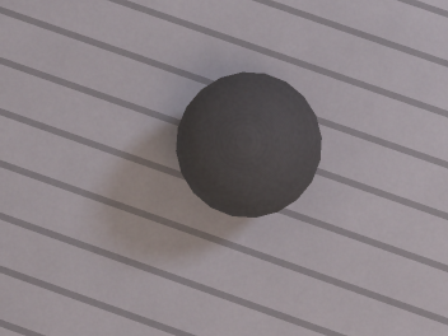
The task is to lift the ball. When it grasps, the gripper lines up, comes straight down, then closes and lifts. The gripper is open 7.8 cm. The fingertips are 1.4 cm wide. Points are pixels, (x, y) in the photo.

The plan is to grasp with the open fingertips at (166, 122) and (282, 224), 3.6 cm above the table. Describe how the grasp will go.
It's held firmly, and lifts cleanly.
